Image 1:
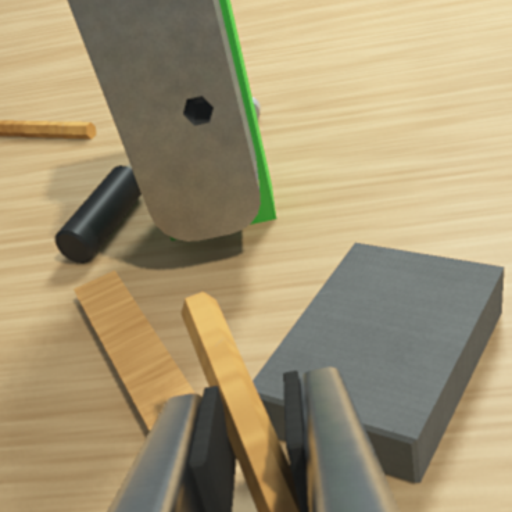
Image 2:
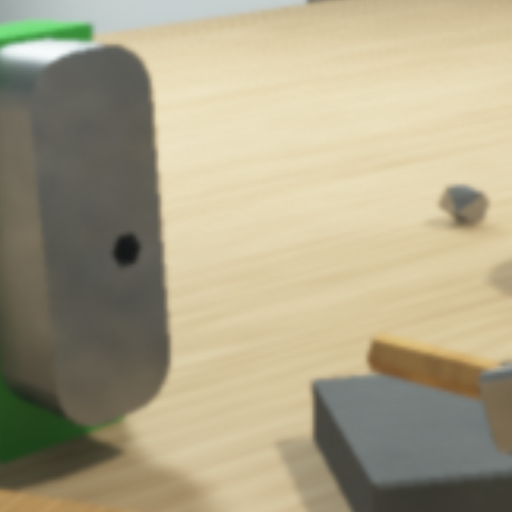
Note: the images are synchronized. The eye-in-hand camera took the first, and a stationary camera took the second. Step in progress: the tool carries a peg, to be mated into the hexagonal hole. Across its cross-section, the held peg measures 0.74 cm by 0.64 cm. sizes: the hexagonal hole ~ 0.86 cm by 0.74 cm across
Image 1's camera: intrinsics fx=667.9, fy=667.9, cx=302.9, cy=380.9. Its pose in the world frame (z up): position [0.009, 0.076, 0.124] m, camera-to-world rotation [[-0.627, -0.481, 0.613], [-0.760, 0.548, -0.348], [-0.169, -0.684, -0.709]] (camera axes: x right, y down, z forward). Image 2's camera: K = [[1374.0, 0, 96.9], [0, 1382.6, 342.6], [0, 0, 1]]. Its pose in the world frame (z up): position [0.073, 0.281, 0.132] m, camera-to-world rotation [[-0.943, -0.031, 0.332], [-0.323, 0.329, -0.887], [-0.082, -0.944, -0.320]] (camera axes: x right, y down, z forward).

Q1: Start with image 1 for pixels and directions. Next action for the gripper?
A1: Tilt the peg's rear end 15° left, pivoting on its leading end. Move the peg 0.8 mm left and 7.0 mm to the near side. Then slide it straight in.
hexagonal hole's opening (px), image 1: (198, 111)
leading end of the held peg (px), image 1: (198, 306)
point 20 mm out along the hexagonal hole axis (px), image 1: (197, 145)
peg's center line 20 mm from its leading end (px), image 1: (228, 377)
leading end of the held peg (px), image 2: (375, 351)
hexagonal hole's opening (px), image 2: (126, 250)
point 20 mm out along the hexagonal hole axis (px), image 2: (184, 265)
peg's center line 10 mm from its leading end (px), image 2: (425, 364)
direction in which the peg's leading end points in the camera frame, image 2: [-0.79, -0.23, 0.57]
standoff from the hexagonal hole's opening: 74.8 mm
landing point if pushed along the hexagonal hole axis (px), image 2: (124, 281)
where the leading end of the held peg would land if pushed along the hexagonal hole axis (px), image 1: (200, 136)
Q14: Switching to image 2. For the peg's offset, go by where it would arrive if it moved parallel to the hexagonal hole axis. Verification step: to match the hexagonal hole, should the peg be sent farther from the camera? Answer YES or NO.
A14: NO
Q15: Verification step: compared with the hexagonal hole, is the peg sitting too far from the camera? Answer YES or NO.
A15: YES
